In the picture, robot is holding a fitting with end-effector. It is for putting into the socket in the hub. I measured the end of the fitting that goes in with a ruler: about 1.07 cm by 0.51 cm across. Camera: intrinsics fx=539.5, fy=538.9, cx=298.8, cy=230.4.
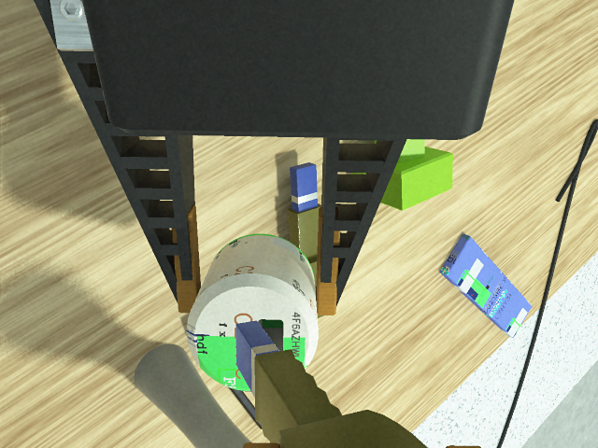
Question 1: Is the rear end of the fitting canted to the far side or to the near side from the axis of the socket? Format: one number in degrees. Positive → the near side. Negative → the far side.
4
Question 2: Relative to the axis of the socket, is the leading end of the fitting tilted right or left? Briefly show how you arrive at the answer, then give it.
Leading end at (246, 342)
30 mm back along its center line: (294, 416)
If it were straight, that would be at (230, 426)
The difference has a component of 61.9 px right
At about 5.65 px/mm, that's 61.9 / 5.65 = 11.0 mm
Its rear end leans asin(11.0 / 30) = 22° that way, so its leading end points left
Final answer: left
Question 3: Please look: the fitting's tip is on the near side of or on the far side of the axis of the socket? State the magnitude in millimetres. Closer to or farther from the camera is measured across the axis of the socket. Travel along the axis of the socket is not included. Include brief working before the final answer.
Leading end at (246, 342), socket at (270, 341)
Gap along the axis ≈ 12.0 mm
Pushed straight in, it lands at (250, 318)
Its miss has a component of 19.6 px to the near side
Scale that way ≈ 3.58 px/mm
Offset = 19.6 / 3.58 = 5.5 mm
Final answer: 5.5 mm to the near side
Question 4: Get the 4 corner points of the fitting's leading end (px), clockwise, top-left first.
(235, 323), (256, 320), (256, 360), (236, 364)
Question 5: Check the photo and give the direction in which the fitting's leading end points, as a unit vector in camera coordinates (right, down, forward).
[-0.37, -0.26, 0.89]
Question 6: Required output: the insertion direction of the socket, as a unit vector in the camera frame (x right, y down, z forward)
[0.00, -0.29, 0.96]
